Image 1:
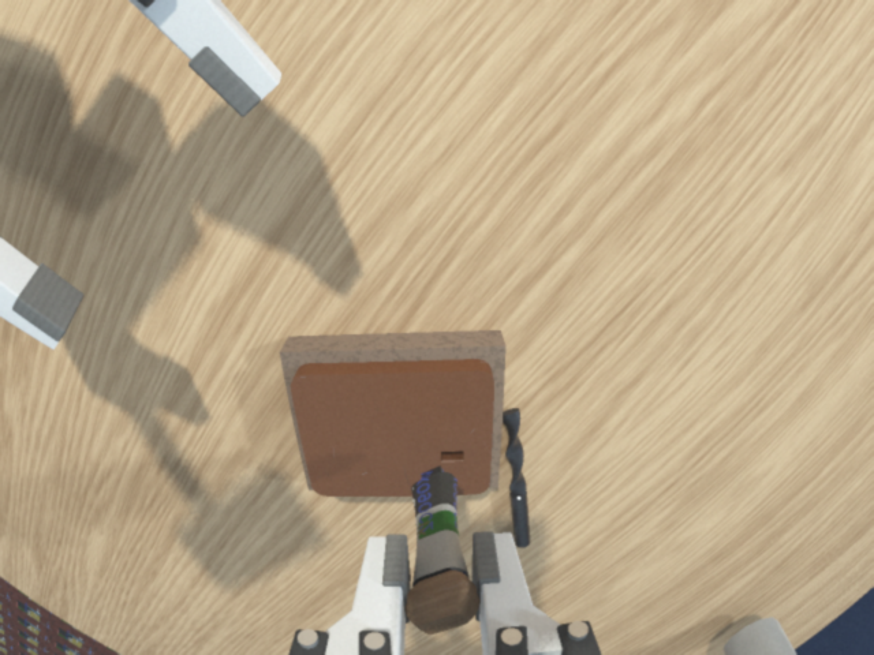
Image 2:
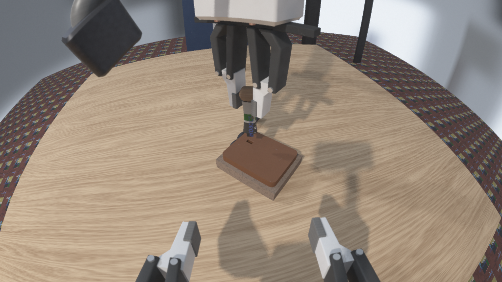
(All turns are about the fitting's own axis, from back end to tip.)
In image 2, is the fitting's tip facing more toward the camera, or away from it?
Away
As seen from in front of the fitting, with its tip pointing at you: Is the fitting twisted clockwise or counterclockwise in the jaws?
Clockwise
